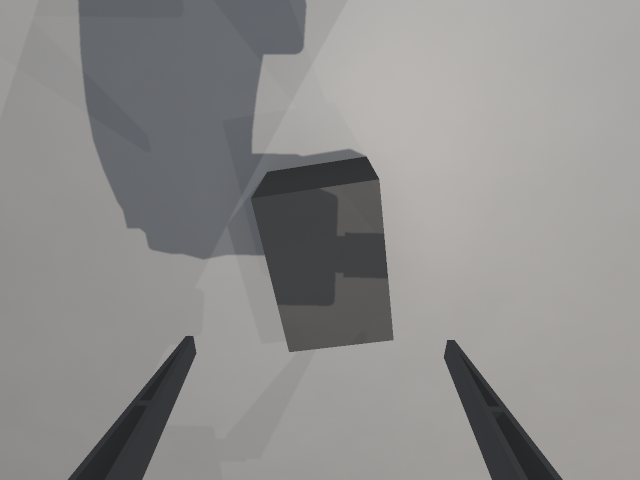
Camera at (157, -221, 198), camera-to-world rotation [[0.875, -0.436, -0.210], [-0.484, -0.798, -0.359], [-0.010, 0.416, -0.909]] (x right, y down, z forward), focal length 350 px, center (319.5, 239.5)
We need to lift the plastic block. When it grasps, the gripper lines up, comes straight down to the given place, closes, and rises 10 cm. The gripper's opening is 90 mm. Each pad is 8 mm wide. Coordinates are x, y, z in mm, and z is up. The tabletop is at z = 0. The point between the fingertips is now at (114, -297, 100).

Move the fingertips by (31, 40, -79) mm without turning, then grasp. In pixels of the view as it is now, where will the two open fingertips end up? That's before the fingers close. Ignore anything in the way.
(247, 158) and (426, 161)

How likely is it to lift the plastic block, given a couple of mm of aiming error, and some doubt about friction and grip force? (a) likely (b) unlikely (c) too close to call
b
